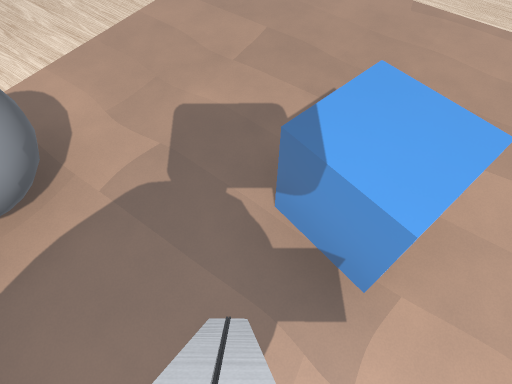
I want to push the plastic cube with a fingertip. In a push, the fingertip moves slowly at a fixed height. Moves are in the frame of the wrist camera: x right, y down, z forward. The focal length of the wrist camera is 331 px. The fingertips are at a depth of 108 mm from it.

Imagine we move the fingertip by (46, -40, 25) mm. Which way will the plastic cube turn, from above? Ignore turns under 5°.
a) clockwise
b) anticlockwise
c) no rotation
c
